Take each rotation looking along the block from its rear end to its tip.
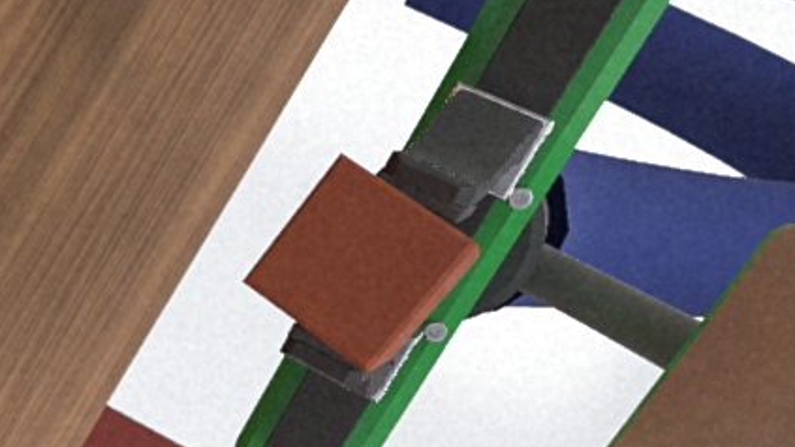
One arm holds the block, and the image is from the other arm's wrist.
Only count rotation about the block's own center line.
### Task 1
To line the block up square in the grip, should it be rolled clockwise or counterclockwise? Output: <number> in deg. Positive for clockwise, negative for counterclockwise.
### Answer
8
